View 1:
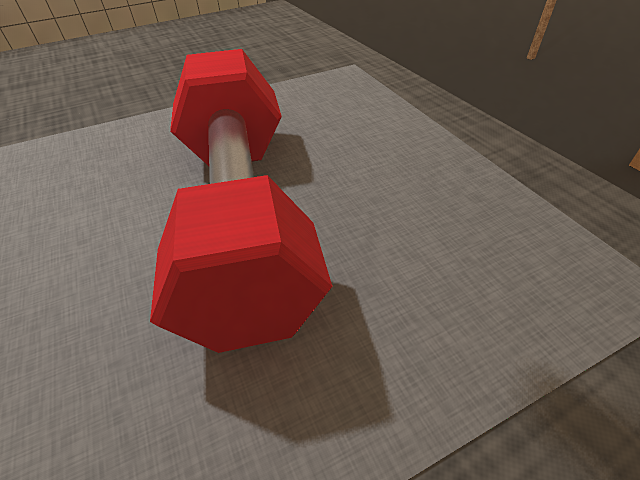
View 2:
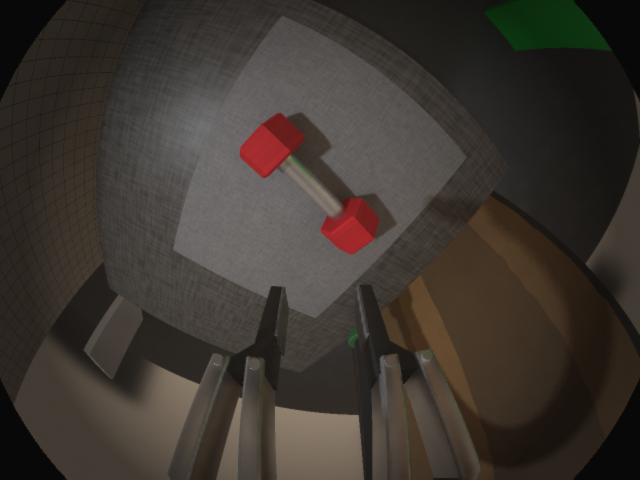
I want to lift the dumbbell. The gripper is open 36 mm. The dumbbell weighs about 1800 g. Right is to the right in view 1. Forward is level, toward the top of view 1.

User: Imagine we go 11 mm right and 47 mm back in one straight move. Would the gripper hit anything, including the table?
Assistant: No
